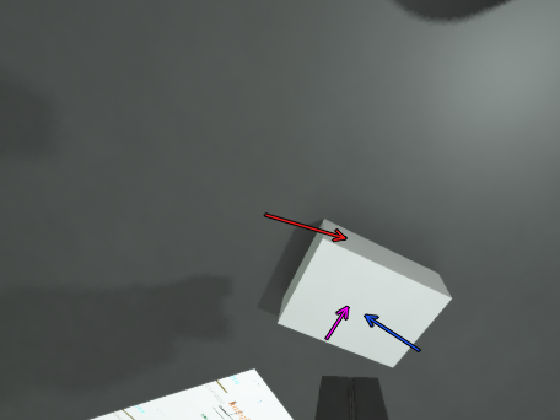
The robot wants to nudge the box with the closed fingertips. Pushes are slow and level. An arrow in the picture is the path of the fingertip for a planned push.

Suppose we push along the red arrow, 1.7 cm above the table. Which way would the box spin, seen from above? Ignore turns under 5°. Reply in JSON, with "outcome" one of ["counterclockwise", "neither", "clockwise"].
{"outcome": "clockwise"}
